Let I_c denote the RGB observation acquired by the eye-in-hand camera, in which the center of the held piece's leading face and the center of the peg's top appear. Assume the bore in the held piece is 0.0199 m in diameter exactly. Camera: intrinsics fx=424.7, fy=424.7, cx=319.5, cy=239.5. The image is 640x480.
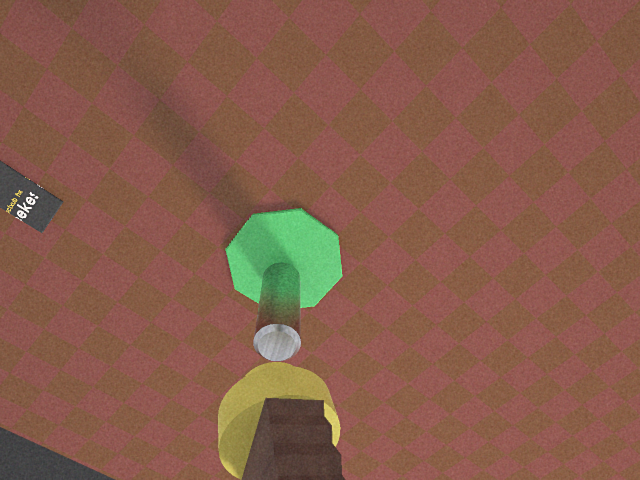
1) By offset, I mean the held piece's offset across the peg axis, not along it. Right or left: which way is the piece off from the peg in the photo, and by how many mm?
Left, 1 mm

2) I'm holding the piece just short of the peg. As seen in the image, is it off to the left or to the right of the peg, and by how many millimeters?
To the left, 1 mm

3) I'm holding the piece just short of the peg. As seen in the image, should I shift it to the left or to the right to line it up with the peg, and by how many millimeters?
To the right, 1 mm

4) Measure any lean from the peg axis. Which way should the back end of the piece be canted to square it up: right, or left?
It should be canted left.

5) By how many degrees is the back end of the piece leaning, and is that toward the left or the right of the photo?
10°, toward the right.

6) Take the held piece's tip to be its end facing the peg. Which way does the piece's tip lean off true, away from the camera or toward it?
Away

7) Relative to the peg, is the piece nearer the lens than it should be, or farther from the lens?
Farther
